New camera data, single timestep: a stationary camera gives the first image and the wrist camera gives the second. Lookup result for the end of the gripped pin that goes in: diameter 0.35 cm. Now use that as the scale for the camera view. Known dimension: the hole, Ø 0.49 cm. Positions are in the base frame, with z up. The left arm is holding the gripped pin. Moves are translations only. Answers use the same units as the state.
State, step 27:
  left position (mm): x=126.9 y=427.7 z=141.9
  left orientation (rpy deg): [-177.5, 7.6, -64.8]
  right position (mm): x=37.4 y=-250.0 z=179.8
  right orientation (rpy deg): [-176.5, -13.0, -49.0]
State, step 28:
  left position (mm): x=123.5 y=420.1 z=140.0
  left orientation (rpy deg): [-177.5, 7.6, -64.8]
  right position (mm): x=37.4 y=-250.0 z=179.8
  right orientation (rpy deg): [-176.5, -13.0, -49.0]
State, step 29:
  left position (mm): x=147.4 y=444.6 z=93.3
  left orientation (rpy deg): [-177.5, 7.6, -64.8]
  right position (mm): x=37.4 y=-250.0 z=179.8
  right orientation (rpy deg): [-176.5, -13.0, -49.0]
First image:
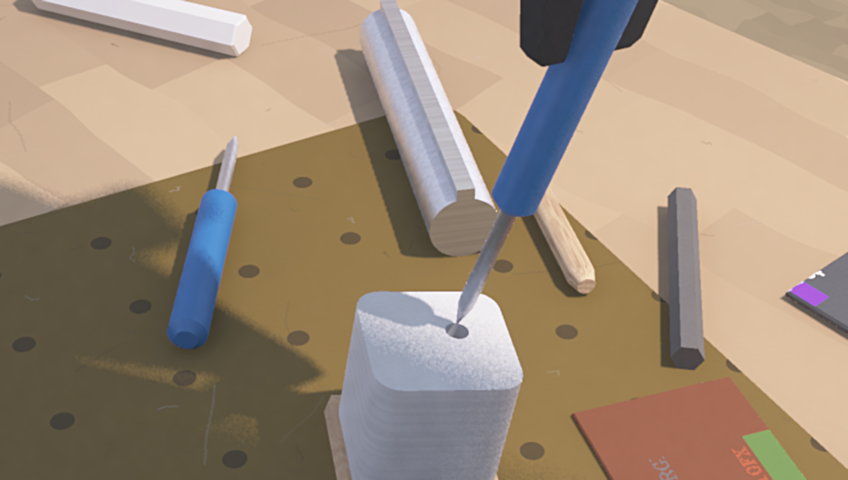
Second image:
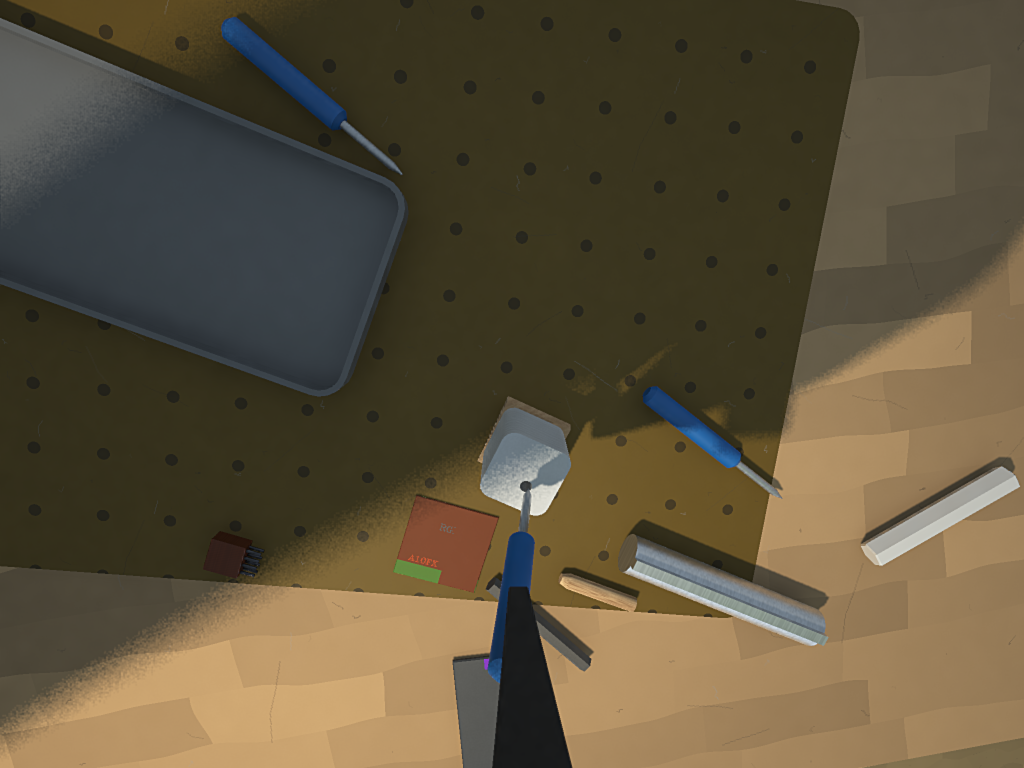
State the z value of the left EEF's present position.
93.3 mm
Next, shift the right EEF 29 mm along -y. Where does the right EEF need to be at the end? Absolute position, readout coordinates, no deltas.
x=37.4 y=-279.0 z=179.8
